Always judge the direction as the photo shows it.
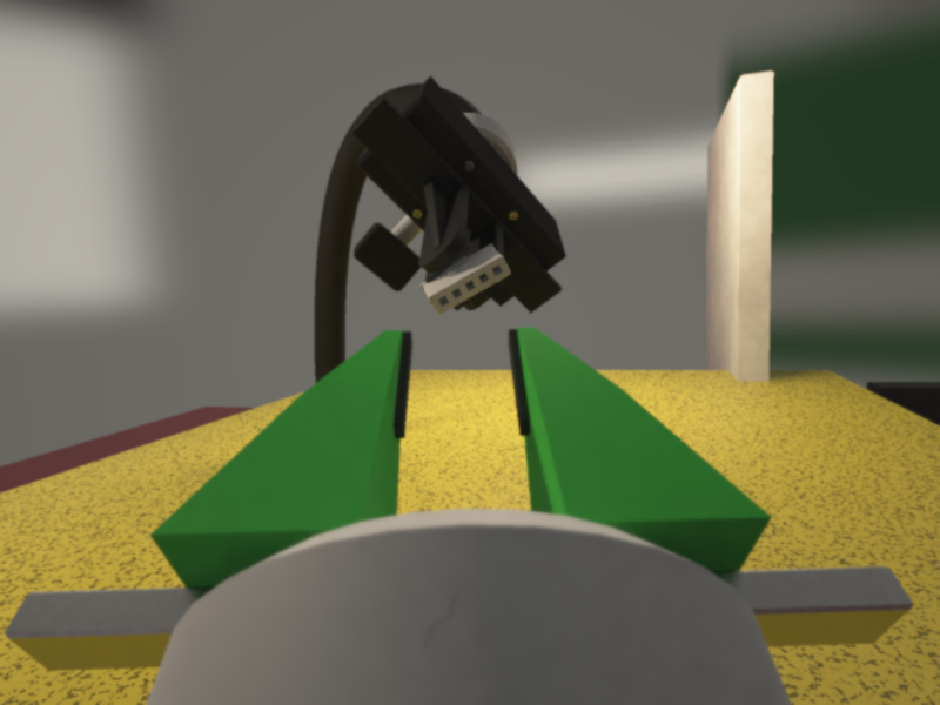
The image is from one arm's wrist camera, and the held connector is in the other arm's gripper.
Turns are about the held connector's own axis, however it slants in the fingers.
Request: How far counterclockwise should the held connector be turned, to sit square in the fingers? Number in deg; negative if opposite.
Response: +17
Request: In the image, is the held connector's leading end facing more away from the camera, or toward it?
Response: Toward
